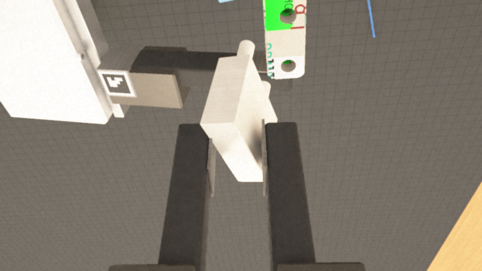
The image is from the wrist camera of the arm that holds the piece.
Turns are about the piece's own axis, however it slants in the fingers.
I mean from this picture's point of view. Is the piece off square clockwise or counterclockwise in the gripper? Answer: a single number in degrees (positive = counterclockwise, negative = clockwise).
18
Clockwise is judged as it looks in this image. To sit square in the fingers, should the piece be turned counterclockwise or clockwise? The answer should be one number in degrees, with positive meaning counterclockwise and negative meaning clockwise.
-18
